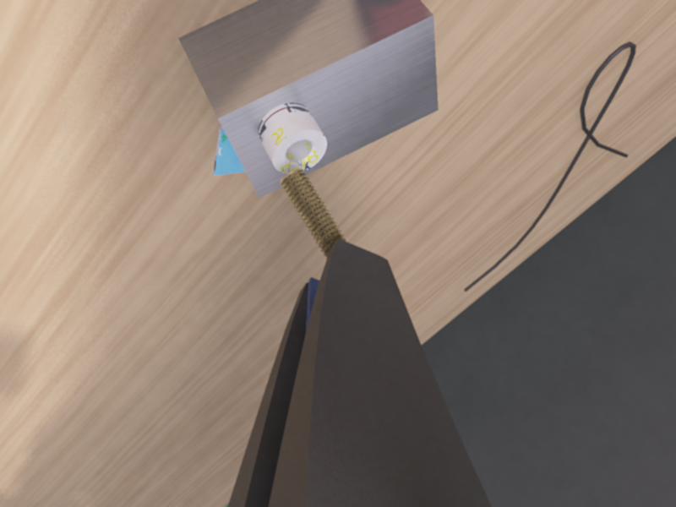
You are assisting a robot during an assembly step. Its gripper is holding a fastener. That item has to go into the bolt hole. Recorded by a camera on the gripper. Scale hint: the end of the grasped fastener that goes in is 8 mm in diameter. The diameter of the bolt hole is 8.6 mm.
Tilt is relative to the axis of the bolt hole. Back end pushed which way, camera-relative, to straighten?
Toward the camera.
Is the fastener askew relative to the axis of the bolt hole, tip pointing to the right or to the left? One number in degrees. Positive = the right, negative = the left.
-2.3
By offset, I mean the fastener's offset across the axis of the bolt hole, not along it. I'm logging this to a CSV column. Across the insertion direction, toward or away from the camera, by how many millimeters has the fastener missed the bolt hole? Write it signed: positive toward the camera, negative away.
5.3
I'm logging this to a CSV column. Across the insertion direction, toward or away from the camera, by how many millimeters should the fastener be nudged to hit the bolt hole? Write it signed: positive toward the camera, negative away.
-5.3
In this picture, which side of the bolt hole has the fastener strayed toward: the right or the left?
It has strayed toward the left.
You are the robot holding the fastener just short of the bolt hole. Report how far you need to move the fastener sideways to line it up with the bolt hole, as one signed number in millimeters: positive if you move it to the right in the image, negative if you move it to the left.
+5.6 mm
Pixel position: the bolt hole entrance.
(300, 152)
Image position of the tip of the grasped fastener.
(291, 175)
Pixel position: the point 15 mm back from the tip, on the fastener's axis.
(318, 219)
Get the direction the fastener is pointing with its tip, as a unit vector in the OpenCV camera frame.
[-0.52, -0.84, 0.15]
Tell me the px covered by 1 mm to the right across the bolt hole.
3.3
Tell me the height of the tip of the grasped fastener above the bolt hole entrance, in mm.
10.4 mm
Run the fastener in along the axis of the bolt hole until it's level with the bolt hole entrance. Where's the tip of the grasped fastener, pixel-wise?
(277, 151)
